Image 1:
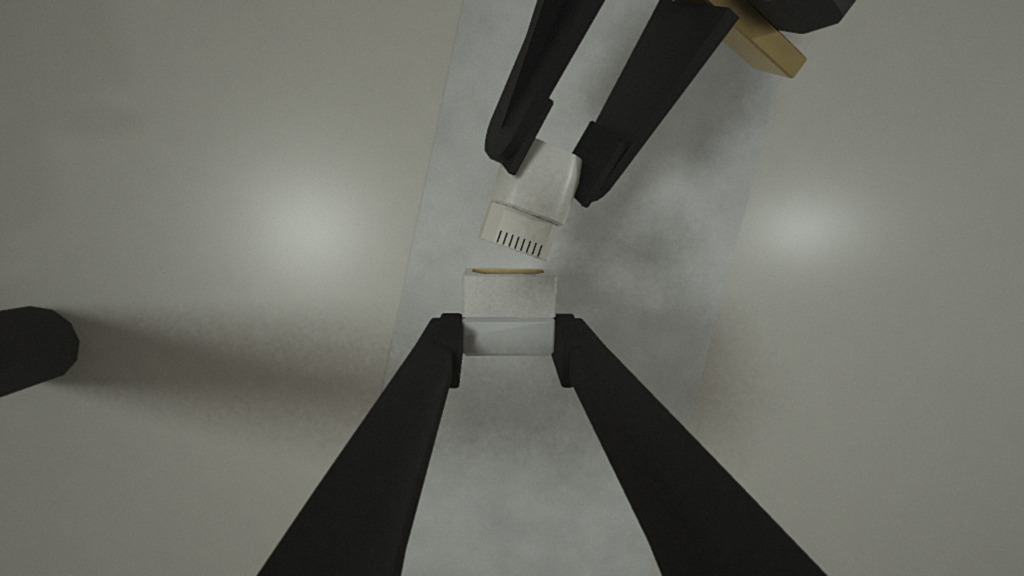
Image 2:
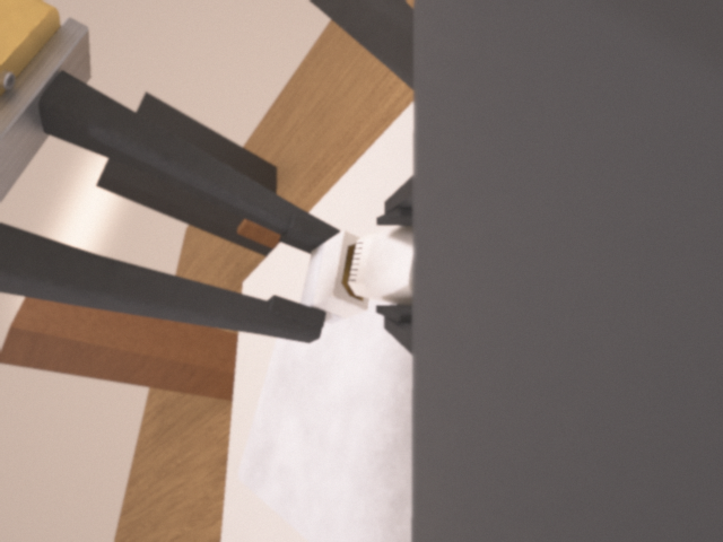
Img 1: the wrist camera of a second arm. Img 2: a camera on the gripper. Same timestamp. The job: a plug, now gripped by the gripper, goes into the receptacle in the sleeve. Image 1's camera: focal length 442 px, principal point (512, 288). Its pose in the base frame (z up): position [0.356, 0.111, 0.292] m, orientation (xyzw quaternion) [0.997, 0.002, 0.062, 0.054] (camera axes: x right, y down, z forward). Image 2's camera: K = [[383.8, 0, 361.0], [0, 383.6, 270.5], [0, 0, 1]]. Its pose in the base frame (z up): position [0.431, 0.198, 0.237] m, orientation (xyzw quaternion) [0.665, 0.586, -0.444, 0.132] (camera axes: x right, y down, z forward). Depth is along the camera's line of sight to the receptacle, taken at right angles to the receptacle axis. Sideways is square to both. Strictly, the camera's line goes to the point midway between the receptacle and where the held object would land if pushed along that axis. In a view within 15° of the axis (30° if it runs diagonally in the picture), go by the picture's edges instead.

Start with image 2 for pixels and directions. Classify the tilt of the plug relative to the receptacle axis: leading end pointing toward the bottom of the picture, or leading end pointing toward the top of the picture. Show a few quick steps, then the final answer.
Leading end at (363, 265)
20 mm back along its center line: (403, 265)
If it were straight, that would be at (404, 244)
The difference has a component of 18.2 px toward the bottom of the picture
At about 3.38 px/mm, that's 18.2 / 3.38 = 5.4 mm
Its back end leans asin(5.4 / 20) = 16° that way, so its leading end points toward the top of the picture
Answer: Up
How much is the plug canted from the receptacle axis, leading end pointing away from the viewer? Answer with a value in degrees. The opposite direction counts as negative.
11
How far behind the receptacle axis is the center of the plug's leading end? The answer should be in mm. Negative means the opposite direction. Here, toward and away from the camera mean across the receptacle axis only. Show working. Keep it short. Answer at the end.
Image 2: leading end at (363, 265), receptacle at (355, 269)
Image 1: leading end at (513, 249), receptacle at (508, 271)
Let g be the gap along the axis, d the offset away from image 2's camera, and s the offset downward in image 2
s ≈ -0.1 mm
In image 2 it looks 3.0 mm out along the axis: 0.67 g + 0.74 d = 3.0
In image 1 it looks 6.3 mm out along the axis: 0.99 g + 0.1 d + 0.1 s = 6.3
Solving: g = 6.6 mm, d = -1.9 mm
Answer: -1.9
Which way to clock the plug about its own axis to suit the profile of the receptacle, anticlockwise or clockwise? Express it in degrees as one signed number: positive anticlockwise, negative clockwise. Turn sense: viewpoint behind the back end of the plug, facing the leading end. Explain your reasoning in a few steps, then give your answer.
Across its leading end, its midline runs from (357, 295) to (369, 235)
Matched to the receptacle, that would run from (353, 294) to (373, 237)
So it's rolled about 9° anticlockwise
Answer: -9
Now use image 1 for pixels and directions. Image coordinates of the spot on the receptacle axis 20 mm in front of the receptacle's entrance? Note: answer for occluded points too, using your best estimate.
(509, 203)
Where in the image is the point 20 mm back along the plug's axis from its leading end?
(536, 184)
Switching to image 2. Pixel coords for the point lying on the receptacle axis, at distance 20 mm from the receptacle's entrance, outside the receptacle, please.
(393, 250)
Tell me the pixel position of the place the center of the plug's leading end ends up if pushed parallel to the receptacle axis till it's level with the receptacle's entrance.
(352, 271)
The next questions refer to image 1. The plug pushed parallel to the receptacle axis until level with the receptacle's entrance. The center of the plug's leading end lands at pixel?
(512, 272)
